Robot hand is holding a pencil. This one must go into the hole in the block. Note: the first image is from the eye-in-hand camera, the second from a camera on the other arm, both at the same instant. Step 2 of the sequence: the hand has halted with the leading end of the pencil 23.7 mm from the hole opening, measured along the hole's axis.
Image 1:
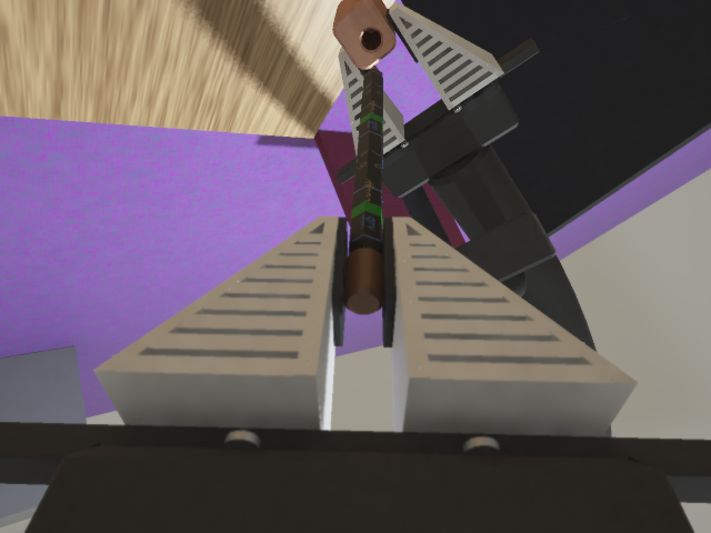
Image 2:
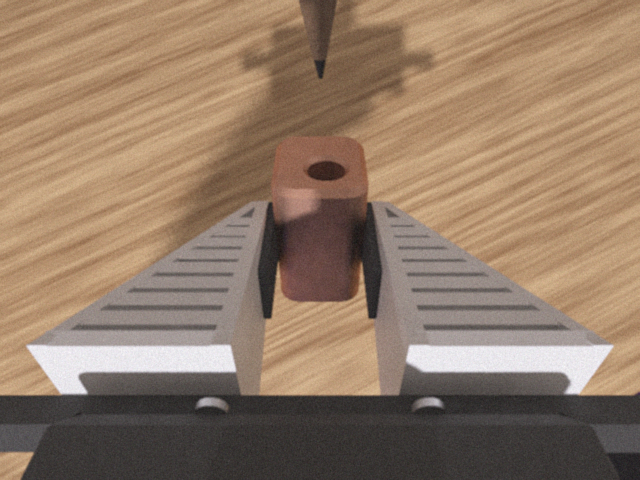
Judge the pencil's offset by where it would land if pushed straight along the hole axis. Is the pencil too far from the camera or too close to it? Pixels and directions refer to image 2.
Too close to the camera, by 4.4 mm.

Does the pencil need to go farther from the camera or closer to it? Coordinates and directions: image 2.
Farther from the camera, by 4.4 mm.

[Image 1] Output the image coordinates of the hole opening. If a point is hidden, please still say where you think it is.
[371, 40]

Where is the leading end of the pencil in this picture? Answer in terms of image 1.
[374, 65]

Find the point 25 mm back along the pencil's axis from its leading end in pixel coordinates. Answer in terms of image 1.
[373, 87]

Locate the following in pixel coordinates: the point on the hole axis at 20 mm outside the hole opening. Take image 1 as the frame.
[371, 52]

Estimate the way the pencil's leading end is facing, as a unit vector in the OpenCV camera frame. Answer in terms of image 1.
[0.05, -0.67, 0.74]

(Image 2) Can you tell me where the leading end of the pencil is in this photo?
[320, 78]

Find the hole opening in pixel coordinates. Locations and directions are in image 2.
[326, 167]

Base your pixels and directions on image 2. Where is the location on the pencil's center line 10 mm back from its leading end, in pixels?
[318, 24]

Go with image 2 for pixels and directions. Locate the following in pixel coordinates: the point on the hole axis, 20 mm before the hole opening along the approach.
[327, 87]

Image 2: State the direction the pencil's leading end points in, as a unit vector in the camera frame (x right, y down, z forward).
[0.03, 0.73, 0.69]

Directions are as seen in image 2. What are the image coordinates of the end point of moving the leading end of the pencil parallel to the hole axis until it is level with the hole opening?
[320, 177]

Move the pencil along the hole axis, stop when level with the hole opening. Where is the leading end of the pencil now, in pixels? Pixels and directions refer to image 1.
[374, 49]

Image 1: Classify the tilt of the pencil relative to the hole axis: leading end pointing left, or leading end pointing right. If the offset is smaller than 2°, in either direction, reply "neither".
neither
